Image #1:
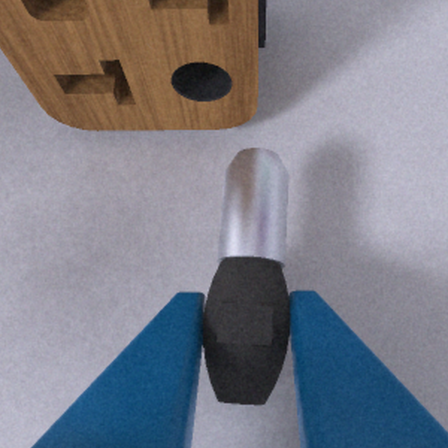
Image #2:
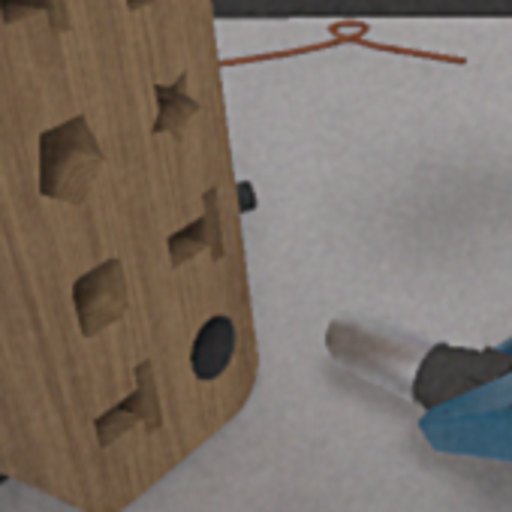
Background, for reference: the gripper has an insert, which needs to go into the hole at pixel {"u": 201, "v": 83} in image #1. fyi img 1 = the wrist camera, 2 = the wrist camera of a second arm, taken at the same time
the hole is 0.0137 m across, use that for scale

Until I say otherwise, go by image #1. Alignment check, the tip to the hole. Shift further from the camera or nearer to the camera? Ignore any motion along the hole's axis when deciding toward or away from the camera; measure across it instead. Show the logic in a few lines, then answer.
Image #1: tip at (258, 158), hole at (201, 83)
Image #2: tip at (339, 330), hole at (213, 348)
Let g be the gap along the axis, d the offset away from image #1's camera, and s the offset to the right in image #1
s ≈ 12.8 mm
In image #1 it looks 14.4 mm out along the axis: 0.78 g + 0.62 d - 0.04 s = 14.4
In image #2 it looks -12.0 mm across the axis (down is positive): 0.78 d - 0.62 s = -12.0
Solving: g = 23.3 mm, d = -5.2 mm
Answer: further
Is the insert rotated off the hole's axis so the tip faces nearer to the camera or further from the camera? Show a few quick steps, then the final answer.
Tip at (258, 158)
30 mm back along its center line: (248, 299)
If it were straight, that would be at (260, 297)
The difference has a component of 3.3 px further from the camera
At about 1.25 px/mm, that's 3.3 / 1.25 = 2.6 mm
Its back end leans asin(2.6 / 30) = 5° that way, so its tip points nearer to the camera
Answer: nearer
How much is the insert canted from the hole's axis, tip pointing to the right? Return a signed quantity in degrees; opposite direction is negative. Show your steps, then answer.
Tip at (258, 158)
30 mm back along its center line: (248, 299)
If it were straight, that would be at (260, 297)
The difference has a component of 11.1 px to the left
At about 5.22 px/mm, that's 11.1 / 5.22 = 2.1 mm
Its back end leans asin(2.1 / 30) = 4° that way, so its tip points to the right
Answer: 4
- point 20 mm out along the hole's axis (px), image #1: (199, 156)
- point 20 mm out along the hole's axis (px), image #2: (290, 375)
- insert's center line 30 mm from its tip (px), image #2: (461, 387)
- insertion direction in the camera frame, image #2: [-0.84, -0.30, 0.45]
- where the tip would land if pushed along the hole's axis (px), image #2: (250, 301)
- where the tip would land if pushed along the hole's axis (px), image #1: (256, 70)
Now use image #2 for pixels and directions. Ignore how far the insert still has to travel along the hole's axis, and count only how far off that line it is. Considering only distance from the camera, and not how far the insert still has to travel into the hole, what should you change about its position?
Move it closer to the camera
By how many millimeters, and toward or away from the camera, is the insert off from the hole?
7.2 mm away from the camera.
